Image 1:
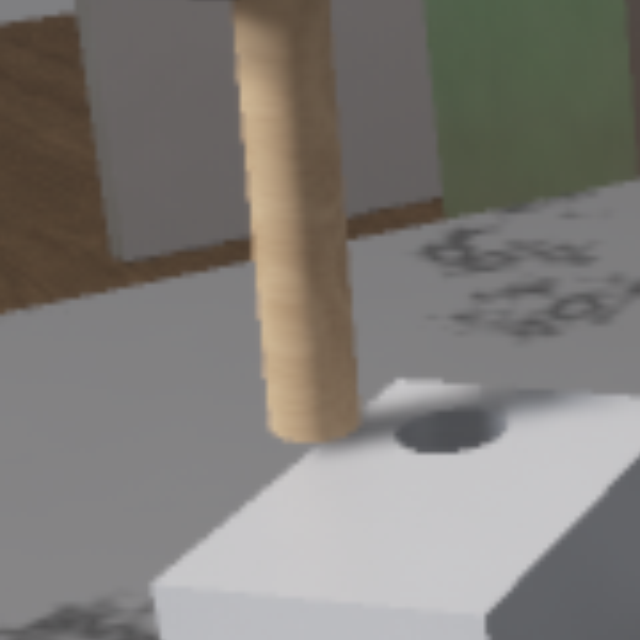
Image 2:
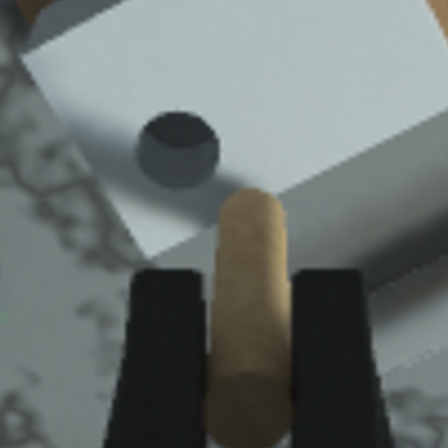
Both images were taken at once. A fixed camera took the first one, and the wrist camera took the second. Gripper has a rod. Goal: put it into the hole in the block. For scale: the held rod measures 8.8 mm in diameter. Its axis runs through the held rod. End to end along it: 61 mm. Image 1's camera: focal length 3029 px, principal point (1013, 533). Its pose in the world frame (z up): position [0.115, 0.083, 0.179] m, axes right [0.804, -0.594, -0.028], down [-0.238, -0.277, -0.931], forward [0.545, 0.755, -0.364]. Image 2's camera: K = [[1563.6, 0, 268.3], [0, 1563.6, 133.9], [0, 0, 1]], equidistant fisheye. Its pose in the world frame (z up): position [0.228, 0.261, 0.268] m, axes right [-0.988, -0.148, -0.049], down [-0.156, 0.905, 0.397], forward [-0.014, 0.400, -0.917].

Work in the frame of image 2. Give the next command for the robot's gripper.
Swing the rod's back end 7° away from the viewer, pivoting on its tip. Shift the rod 10 mm to the left and 9 mm toward the viewer. Then guide it straight in.
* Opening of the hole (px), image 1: (452, 430)
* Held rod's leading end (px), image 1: (315, 422)
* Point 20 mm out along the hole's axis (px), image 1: (425, 241)
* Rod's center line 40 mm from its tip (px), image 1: (283, 40)
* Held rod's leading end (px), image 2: (251, 219)
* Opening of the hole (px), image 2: (177, 150)
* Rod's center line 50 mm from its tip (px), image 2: (248, 368)
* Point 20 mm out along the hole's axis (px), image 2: (171, 213)
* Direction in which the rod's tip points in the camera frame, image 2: [0.00, -0.26, 0.97]
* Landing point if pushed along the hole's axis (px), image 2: (251, 214)
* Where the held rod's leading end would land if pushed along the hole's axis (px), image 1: (317, 438)

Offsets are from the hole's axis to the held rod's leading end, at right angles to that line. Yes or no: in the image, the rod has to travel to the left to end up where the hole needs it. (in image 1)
No

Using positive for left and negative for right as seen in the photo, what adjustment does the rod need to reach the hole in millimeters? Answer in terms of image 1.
-13 mm
